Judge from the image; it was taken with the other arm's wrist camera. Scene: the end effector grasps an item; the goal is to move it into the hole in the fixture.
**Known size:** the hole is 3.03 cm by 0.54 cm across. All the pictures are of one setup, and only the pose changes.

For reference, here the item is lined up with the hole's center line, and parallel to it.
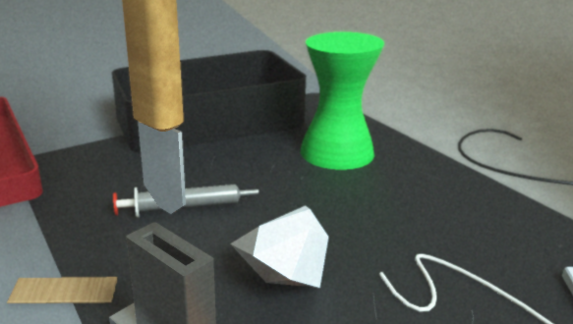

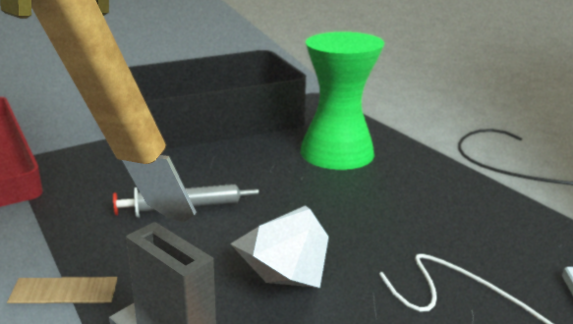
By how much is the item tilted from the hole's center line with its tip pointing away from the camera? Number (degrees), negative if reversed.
13
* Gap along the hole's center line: 11.9 mm

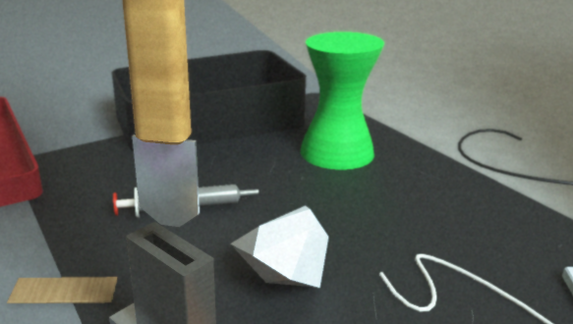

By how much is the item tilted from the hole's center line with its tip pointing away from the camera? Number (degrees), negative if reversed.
0
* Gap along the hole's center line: 15.5 mm

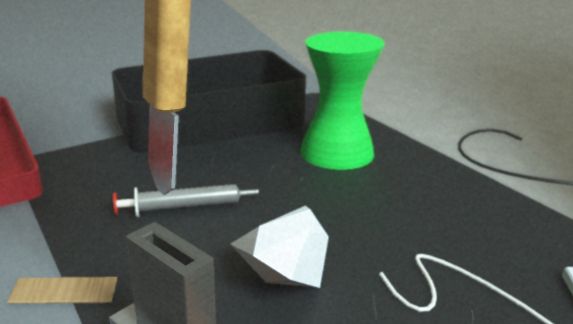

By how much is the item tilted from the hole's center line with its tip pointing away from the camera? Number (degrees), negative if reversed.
-1
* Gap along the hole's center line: 22.2 mm

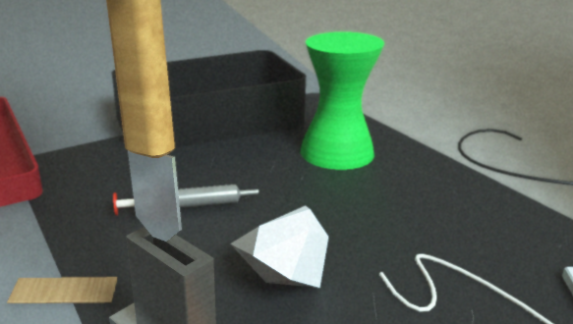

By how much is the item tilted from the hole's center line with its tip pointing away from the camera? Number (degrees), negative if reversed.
-6
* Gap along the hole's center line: 6.2 mm

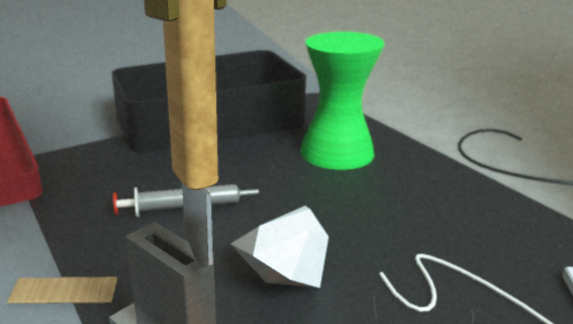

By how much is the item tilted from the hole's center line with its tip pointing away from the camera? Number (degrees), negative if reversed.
1
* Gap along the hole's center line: 2.4 mm

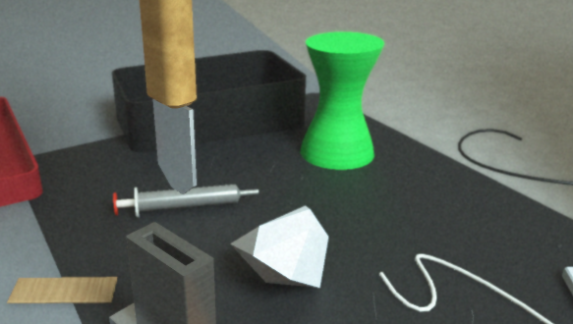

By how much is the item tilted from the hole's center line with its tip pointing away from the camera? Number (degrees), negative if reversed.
0
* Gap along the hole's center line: 29.4 mm
